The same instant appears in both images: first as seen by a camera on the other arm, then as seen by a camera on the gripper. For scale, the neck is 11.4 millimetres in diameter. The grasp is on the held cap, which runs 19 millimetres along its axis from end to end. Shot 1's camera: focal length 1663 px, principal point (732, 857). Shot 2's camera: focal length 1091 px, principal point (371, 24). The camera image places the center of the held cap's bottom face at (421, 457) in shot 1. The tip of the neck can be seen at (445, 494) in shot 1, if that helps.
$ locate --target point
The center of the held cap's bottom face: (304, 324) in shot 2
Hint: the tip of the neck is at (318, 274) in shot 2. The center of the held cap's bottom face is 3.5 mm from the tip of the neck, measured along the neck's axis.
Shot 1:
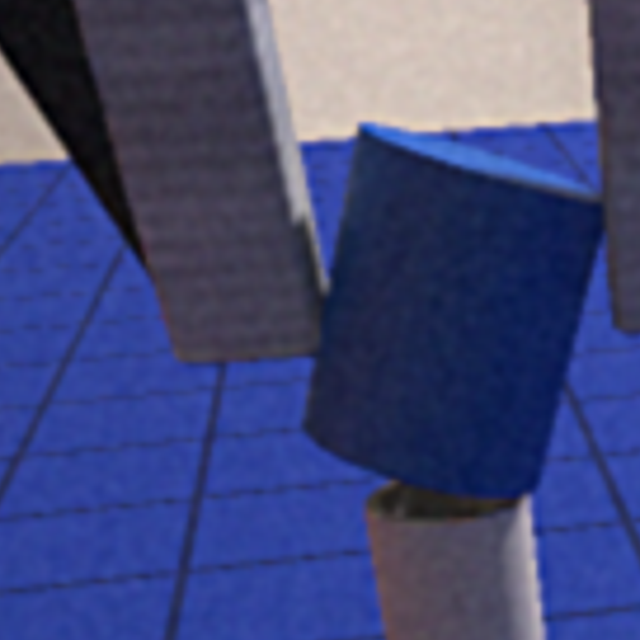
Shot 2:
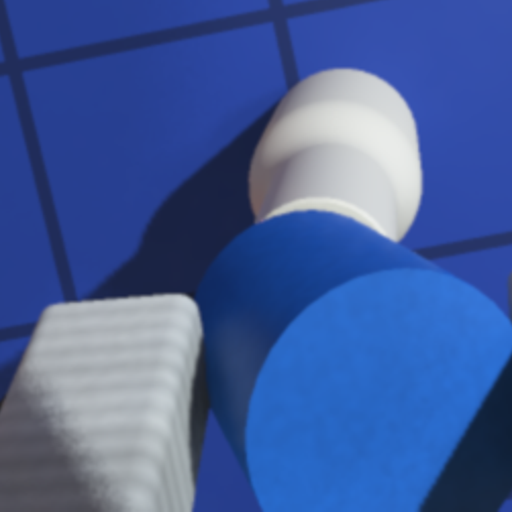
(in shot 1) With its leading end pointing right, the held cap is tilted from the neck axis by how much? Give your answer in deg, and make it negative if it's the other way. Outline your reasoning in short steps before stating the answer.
Leading end at (421, 457)
10 mm back along its center line: (454, 309)
If it were straight, that would be at (400, 306)
The difference has a component of 53.4 px right
At about 15.57 px/mm, that's 53.4 / 15.57 = 3.4 mm
Its back end leans asin(3.4 / 10) = 20° that way, so its leading end points left
=> -20

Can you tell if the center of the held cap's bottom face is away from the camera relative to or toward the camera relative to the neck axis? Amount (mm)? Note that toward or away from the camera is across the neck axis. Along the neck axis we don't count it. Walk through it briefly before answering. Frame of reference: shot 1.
Shot 1: leading end at (421, 457), neck at (445, 494)
Shot 2: leading end at (304, 324), neck at (318, 274)
Let g be the gap along the axis, d the offset away from shot 1's camera, and s the offset to the right in shot 1
s ≈ -1.3 mm
In shot 1 it looks 2.6 mm out along the axis: 0.95 g + 0.32 d = 2.6
In shot 2 it looks 3.5 mm out along the axis: 0.35 g - 0.87 d - 0.34 s = 3.5
Solving: g = 3.5 mm, d = -2.1 mm
=> toward, 2.1 mm

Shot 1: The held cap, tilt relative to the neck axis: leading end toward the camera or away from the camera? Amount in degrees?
toward, 3 degrees
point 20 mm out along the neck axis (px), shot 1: (404, 191)
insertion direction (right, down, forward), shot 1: [0.04, 0.85, 0.53]
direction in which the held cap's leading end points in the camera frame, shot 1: [-0.29, 0.87, 0.40]
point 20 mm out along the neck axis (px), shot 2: (295, 403)
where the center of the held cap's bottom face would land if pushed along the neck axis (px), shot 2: (307, 306)
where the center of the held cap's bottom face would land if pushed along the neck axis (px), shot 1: (428, 506)
